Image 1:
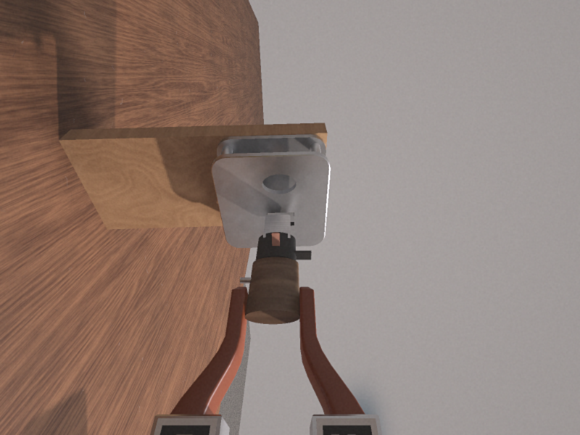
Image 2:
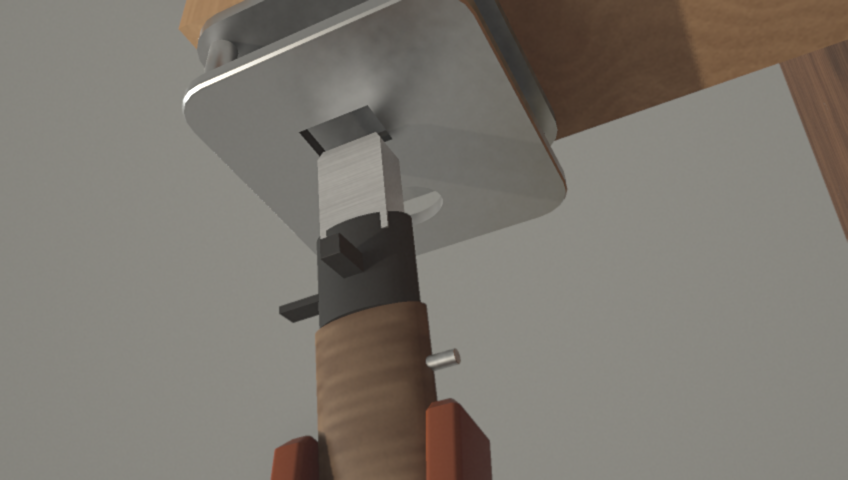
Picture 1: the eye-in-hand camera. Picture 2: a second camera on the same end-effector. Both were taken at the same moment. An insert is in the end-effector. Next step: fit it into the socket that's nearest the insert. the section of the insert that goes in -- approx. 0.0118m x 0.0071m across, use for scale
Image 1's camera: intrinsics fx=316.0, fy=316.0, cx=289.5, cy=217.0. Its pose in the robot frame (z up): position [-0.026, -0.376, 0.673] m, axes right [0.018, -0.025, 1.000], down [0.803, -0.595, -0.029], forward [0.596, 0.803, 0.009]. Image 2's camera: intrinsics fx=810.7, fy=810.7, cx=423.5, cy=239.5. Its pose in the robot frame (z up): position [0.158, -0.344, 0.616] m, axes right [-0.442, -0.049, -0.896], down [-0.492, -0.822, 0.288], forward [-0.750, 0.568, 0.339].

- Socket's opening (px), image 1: [280, 219]
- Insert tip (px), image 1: [278, 219]
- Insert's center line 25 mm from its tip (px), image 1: [276, 252]
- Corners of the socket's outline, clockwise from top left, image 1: [266, 213], [294, 212], [294, 225], [268, 226]
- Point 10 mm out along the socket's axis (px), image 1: [281, 233]
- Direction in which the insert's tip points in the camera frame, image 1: [0.00, -0.55, 0.84]
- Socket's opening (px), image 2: [345, 135]
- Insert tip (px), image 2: [358, 152]
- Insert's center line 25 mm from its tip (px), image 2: [366, 279]
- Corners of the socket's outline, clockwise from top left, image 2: [298, 132], [367, 104], [392, 139], [325, 164]
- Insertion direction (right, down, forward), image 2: [-0.02, -0.78, 0.62]
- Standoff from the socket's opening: 2.6 mm
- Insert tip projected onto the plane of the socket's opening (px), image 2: [358, 141]
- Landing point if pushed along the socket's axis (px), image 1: [278, 216]
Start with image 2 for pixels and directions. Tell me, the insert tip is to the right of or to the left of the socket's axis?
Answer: Right
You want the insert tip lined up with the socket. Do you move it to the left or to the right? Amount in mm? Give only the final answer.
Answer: Left, 2.2 mm
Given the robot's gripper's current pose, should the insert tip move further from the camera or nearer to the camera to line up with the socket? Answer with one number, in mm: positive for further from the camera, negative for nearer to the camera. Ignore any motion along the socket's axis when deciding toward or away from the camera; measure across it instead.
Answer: -1.1
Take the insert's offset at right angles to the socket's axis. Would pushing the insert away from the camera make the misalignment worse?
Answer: Yes
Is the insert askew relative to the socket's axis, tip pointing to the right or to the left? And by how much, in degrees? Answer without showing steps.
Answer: Left, 5°
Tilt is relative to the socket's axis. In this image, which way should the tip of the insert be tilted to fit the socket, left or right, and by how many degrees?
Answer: Right, 5 degrees
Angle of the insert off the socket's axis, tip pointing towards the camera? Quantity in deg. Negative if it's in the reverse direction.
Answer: 6
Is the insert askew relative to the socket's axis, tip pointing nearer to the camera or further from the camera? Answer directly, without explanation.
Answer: Nearer
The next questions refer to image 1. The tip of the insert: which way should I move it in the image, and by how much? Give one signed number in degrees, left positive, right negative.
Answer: 2°
